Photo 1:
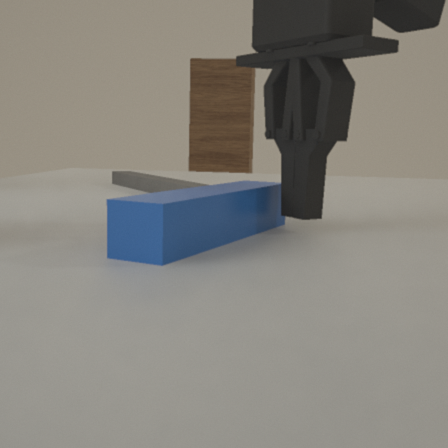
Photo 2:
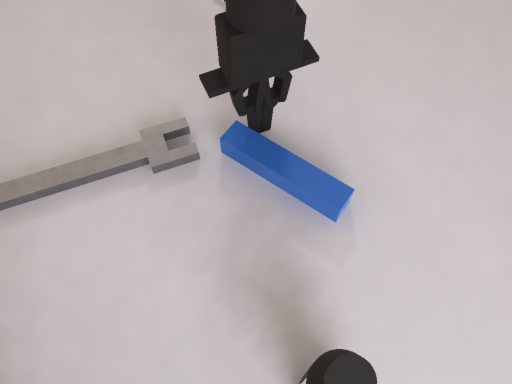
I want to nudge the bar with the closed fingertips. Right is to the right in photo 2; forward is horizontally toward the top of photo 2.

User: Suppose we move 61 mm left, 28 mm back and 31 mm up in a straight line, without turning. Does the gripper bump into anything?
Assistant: Yes
